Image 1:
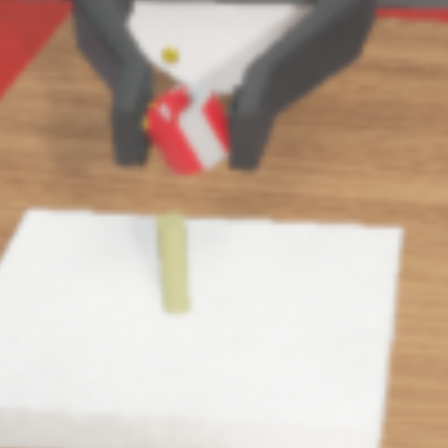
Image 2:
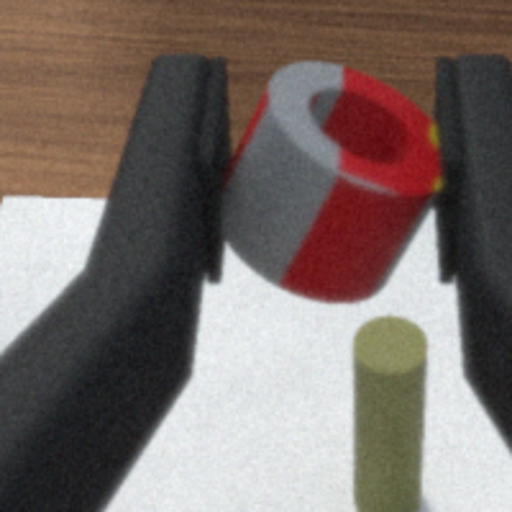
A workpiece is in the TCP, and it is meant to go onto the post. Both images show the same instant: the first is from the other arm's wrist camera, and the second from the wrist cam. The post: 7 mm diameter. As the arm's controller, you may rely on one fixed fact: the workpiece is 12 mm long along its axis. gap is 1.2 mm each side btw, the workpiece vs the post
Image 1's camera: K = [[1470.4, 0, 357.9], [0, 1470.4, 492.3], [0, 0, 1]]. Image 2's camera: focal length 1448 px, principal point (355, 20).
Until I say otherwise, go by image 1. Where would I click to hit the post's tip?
(170, 220)
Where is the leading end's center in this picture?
(203, 152)
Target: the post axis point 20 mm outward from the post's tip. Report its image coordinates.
(164, 136)
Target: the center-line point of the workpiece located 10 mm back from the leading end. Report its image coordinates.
(181, 114)
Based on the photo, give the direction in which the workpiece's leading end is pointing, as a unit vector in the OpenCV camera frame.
[0.41, 0.66, 0.63]
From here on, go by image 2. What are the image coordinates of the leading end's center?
(301, 235)
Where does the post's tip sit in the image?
(390, 344)
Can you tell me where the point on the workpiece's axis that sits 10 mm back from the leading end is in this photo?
(350, 146)
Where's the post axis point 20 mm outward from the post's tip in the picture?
(393, 182)
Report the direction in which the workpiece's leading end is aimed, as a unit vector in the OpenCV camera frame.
[-0.42, 0.79, 0.44]
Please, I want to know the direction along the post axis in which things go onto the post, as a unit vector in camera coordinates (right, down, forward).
[0.00, 0.81, 0.58]
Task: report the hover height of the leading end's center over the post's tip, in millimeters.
15.7
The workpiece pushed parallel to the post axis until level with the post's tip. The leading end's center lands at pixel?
(305, 359)
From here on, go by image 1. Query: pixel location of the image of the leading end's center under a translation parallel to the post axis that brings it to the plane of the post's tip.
(206, 217)
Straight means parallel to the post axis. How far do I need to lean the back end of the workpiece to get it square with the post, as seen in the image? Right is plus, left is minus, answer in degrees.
25.3°
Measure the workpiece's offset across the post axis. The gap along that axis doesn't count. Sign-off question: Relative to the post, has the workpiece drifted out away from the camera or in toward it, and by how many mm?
Out away from the camera, 0.6 mm
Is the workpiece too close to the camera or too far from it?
Too far
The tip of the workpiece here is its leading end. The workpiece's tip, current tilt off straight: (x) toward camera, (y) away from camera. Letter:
y
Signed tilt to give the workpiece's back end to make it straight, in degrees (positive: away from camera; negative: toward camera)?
+2.3°
